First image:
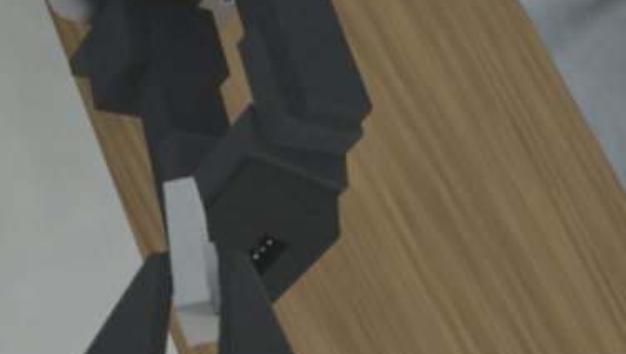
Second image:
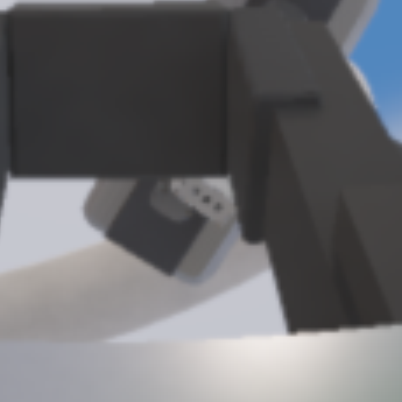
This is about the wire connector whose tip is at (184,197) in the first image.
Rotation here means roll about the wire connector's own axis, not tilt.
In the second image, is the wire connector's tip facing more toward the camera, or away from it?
Toward
